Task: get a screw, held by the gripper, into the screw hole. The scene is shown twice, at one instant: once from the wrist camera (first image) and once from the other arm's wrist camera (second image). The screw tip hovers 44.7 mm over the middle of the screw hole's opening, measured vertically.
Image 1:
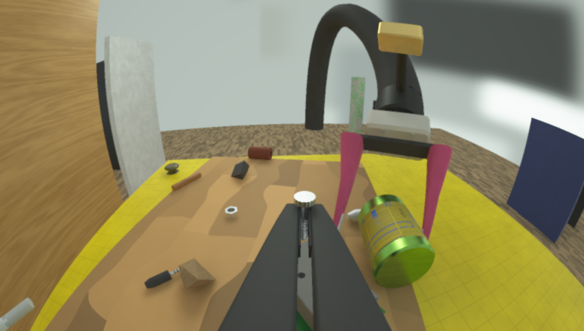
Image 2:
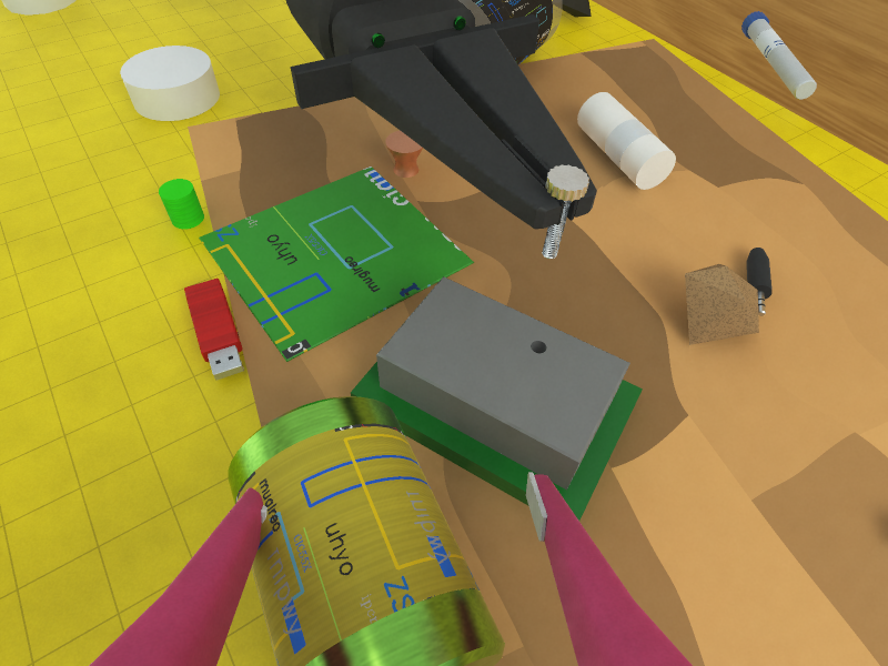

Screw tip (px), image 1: (303, 238)
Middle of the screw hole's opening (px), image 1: (301, 275)
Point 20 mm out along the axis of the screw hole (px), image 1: (302, 258)
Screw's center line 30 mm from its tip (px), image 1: (304, 196)
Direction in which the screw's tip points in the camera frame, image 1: [0.00, 0.93, 0.38]
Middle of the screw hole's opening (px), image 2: (538, 347)
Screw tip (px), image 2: (549, 253)
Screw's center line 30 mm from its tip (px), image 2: (568, 178)
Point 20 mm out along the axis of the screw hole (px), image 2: (547, 313)
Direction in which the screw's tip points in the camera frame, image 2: [-0.03, 0.61, 0.79]
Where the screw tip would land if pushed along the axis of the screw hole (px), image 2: (530, 337)
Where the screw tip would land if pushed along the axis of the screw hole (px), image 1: (302, 280)
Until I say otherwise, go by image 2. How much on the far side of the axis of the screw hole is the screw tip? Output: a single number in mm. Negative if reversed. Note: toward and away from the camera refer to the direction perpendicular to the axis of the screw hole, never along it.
3.4
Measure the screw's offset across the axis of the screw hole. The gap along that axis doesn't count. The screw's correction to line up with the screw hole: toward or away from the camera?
Toward
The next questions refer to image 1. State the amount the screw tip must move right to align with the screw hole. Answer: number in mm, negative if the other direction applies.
-0.7
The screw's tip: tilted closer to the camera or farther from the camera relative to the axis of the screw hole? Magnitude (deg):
Closer, 1°
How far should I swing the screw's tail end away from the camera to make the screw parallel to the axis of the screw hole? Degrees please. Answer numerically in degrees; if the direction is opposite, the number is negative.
-1
